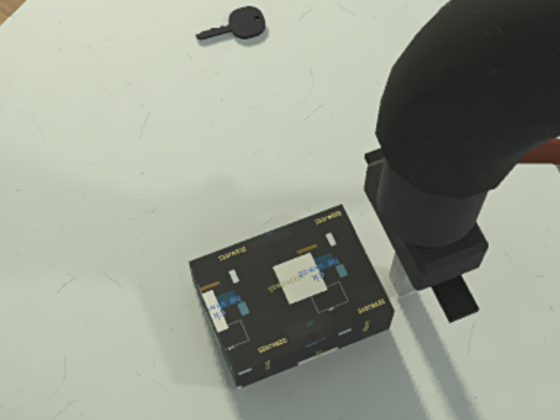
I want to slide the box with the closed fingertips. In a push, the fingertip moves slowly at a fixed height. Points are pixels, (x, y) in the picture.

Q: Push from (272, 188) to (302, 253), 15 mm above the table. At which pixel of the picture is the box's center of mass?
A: (290, 295)

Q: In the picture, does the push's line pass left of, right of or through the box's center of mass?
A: Right of it

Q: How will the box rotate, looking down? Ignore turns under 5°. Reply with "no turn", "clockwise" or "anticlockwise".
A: clockwise
